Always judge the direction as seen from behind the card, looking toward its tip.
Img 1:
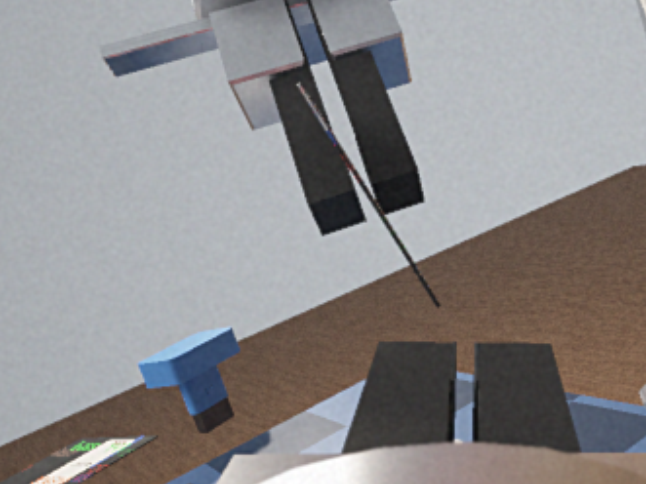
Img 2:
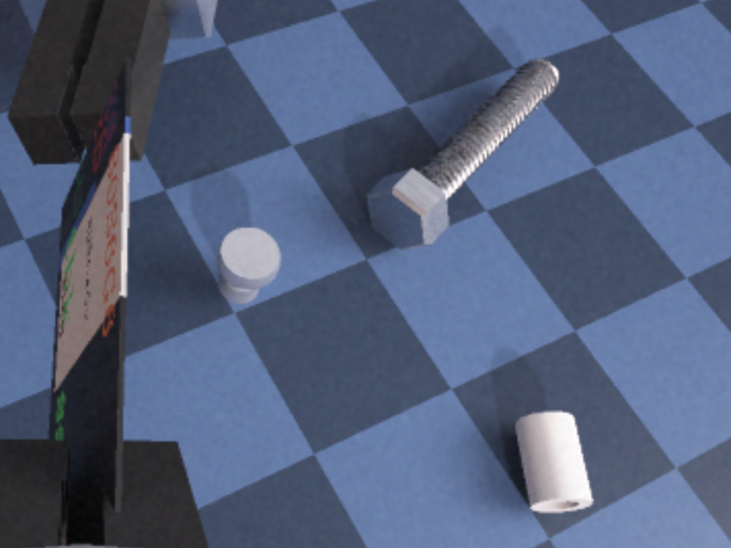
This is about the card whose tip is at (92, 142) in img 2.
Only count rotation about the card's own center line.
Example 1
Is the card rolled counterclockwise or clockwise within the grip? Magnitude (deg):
clockwise, 13°
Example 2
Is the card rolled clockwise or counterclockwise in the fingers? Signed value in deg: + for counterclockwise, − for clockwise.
-13
